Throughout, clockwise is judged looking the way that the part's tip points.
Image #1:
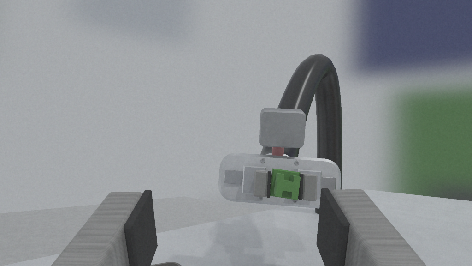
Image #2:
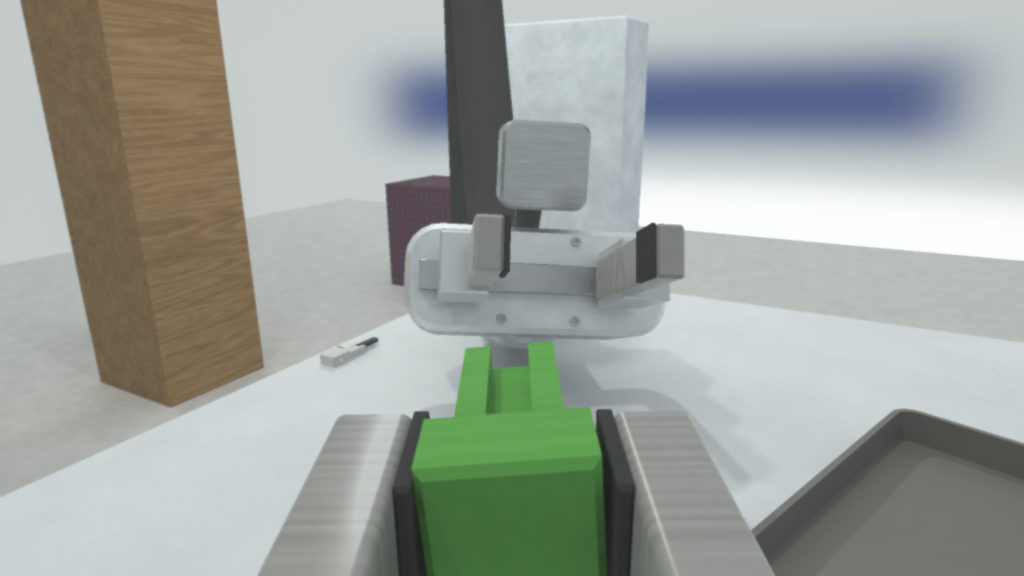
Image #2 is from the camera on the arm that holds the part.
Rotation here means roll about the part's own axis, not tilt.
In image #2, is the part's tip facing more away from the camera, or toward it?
away
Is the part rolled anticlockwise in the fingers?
yes
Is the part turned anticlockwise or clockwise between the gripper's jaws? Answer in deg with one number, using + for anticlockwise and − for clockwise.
4
